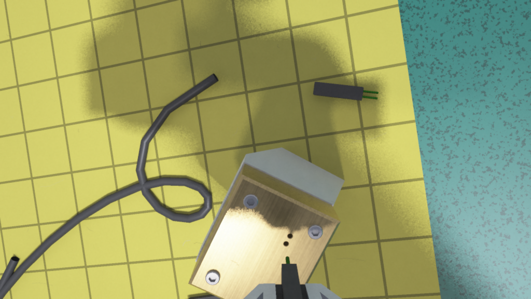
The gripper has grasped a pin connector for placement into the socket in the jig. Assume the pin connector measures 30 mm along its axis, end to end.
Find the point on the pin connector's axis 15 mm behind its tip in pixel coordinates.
(290, 291)
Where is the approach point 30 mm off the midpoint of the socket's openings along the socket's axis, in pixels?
(295, 291)
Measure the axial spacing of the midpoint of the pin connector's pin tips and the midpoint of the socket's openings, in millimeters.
13 mm
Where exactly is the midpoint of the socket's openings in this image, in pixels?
(288, 240)
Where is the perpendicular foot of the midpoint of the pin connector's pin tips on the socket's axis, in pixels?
(290, 259)
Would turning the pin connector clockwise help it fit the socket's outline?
Yes.
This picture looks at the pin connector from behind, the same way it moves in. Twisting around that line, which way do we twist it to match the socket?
Clockwise.
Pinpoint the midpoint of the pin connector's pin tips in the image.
(287, 262)
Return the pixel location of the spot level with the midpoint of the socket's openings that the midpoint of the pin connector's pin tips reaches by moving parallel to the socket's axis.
(285, 243)
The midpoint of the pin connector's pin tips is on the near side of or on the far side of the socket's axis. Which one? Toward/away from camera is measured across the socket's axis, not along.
Far side
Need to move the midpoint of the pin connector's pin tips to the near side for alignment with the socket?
Yes
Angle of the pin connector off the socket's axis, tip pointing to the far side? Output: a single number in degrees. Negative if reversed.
0
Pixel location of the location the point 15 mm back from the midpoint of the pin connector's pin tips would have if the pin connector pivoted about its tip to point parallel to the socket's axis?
(290, 291)
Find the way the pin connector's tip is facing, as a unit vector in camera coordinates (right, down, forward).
[0.00, -0.16, 0.99]
